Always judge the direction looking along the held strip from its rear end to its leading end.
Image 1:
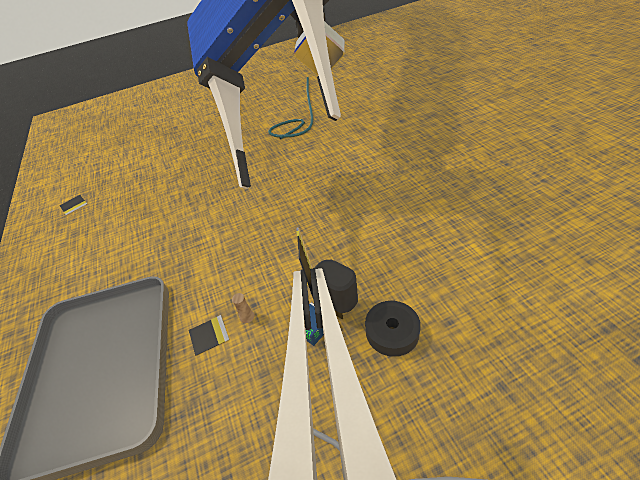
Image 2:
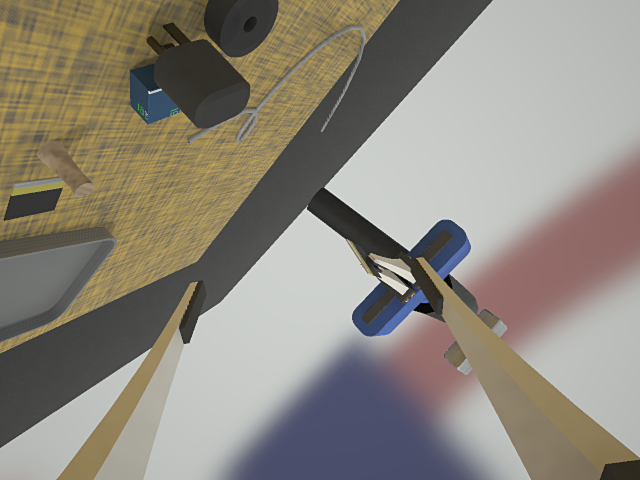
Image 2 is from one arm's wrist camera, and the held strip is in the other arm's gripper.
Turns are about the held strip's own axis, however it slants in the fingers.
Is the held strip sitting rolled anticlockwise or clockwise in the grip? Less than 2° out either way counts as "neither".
Anticlockwise
